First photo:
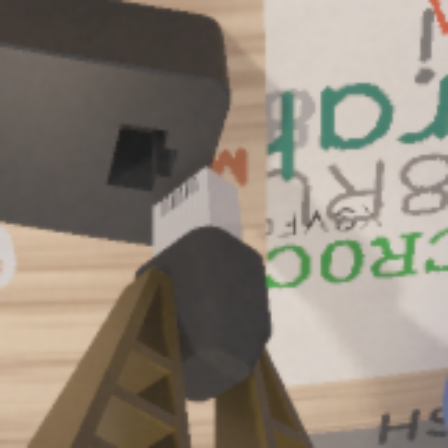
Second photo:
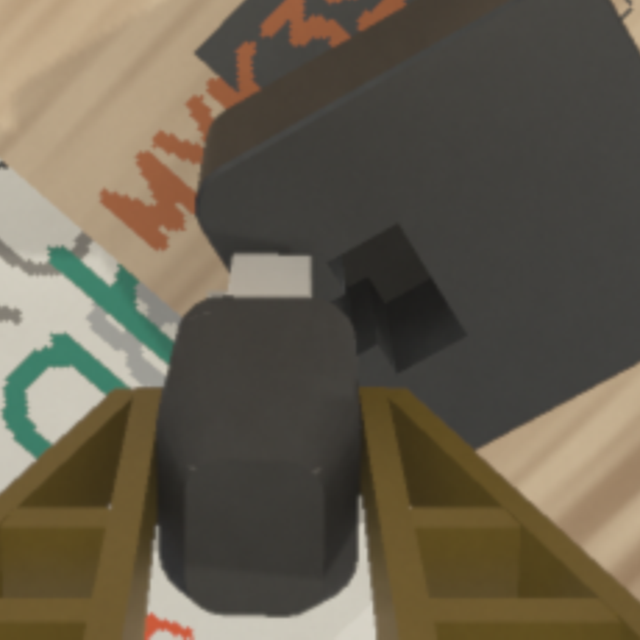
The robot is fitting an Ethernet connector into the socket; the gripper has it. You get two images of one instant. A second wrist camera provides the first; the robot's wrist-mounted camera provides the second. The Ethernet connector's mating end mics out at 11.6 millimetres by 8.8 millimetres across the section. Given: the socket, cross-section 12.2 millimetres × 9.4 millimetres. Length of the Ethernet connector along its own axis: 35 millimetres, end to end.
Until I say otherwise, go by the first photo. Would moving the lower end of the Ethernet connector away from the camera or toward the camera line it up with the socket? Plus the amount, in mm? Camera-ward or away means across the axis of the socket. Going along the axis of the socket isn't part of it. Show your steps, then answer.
The first photo: leading end at (194, 196), socket at (137, 158)
The second photo: leading end at (272, 318), socket at (397, 299)
Let g be the gap along the axis, d the offset away from the first photo's camera, and s the offset to the right in the first photo
s ≈ 8.6 mm
In the first photo it looks 5.9 mm out along the axis: 0.63 g + 0.78 d - 0.03 s = 5.9
In the second photo it looks -0.3 mm out along the axis: 0.41 g - 0.76 d + 0.5 s = -0.3
Solving: g = 1.4 mm, d = 6.8 mm
Answer: Toward, 6.8 mm

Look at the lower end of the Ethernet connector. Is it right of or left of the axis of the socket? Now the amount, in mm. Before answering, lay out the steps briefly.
Leading end at (194, 196), socket at (137, 158)
Gap along the axis ≈ 1.4 mm
Pushed straight in, it lands at (194, 190)
Its miss has a component of 56.5 px right
Scale that way ≈ 6.6 px/mm
Offset = 56.5 / 6.6 = 8.6 mm
Answer: Right, 8.6 mm

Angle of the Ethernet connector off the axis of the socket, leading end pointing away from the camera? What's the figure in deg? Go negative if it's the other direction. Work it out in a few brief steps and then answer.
If it were straight, the Ethernet connector would be seen about 41° from end-on
It's seen about 43° from end-on
Its rear end leans 43 - 41 = 2° away from the camera, so its leading end points toward the camera
Answer: -2

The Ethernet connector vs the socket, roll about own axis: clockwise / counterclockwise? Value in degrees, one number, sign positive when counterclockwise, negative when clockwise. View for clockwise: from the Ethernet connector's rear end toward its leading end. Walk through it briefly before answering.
Across its leading end, its midline runs from (168, 216) to (221, 176)
Matched to the socket, that would run from (186, 222) to (203, 169)
So it's rolled about 31° clockwise
Answer: -31
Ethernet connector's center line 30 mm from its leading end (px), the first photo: (203, 349)
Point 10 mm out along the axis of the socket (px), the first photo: (136, 202)
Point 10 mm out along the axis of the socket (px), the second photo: (407, 351)
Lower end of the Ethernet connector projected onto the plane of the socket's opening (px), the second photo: (272, 311)
